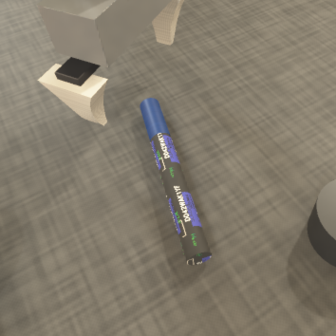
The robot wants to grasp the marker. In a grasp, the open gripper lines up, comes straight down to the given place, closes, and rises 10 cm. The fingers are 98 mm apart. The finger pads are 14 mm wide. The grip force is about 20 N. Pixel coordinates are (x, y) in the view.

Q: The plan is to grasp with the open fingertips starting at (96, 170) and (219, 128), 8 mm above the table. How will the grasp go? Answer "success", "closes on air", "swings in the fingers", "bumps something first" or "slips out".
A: success
